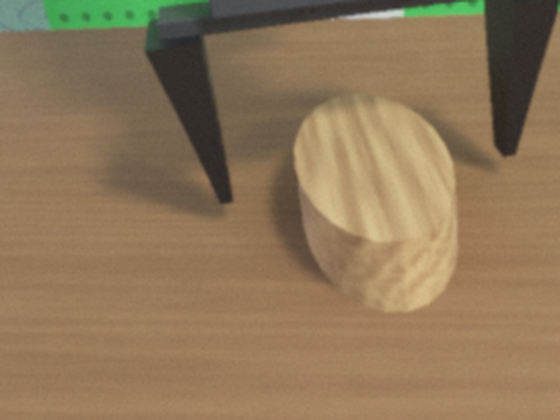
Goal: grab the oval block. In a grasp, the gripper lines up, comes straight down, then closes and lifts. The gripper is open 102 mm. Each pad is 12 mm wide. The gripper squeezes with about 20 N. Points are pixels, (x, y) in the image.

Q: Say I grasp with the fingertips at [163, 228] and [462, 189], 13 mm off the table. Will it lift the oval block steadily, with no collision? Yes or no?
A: Yes
